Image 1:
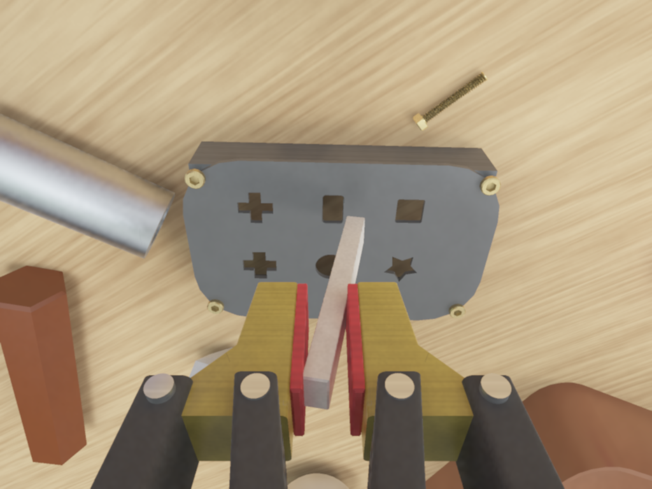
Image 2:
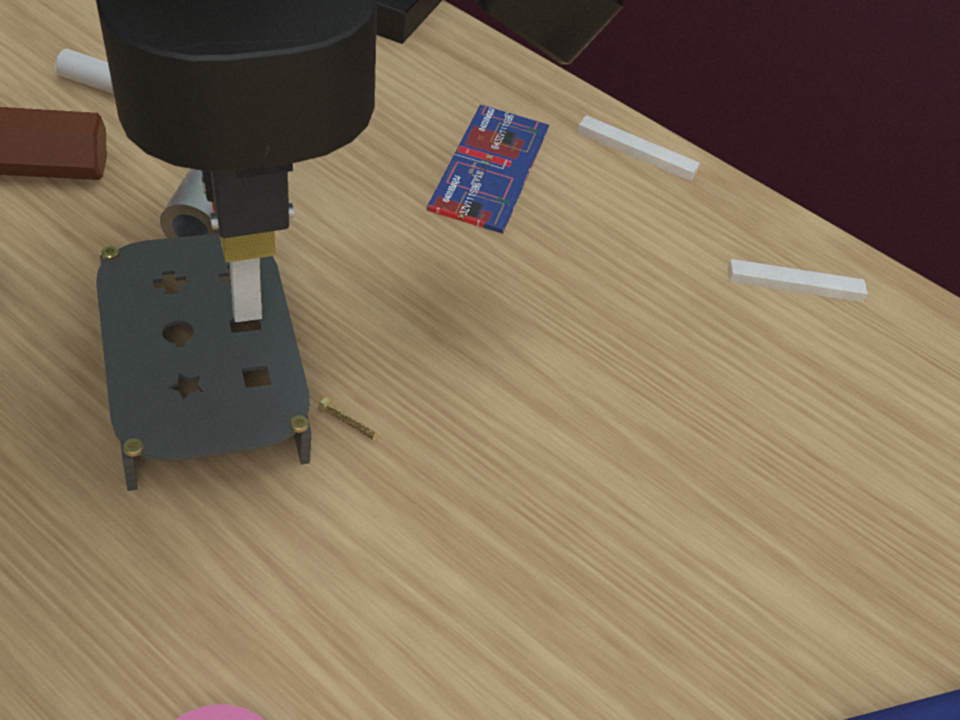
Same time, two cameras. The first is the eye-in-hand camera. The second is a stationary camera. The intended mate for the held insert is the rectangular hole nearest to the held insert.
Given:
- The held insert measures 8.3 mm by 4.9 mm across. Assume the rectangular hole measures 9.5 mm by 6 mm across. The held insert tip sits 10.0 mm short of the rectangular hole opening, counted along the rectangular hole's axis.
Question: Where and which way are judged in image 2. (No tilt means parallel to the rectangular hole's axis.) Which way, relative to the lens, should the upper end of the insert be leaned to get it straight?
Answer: Toward the lens
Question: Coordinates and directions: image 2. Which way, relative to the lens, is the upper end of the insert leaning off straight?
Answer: Away from the lens
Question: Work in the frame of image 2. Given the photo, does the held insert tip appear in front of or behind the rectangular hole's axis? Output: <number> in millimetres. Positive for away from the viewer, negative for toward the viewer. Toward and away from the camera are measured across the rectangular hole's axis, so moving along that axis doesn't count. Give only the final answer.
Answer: -6
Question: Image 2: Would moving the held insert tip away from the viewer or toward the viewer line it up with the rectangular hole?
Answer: Away
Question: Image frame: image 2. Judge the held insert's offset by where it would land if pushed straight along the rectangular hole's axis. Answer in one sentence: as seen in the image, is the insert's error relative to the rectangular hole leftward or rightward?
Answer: Its error is rightward.
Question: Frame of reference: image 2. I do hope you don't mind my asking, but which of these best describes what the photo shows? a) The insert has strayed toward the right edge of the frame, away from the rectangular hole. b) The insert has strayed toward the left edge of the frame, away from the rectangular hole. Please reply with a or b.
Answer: a
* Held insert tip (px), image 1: (355, 229)
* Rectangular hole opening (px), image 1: (332, 209)
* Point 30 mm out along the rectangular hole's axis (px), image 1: (334, 274)
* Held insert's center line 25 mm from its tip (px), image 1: (341, 287)
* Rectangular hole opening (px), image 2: (245, 324)
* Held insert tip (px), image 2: (247, 316)
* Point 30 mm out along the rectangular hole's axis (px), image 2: (243, 257)
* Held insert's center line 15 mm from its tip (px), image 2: (245, 277)
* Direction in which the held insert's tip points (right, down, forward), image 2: [-0.09, 0.78, 0.62]
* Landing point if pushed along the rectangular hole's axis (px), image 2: (247, 338)
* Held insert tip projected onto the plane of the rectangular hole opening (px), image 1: (353, 210)
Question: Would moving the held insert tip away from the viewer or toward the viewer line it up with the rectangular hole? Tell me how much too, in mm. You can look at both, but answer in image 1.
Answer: Toward, 1 mm
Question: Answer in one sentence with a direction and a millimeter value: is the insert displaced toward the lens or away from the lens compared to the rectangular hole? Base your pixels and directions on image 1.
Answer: It is displaced 1 mm away from the lens.
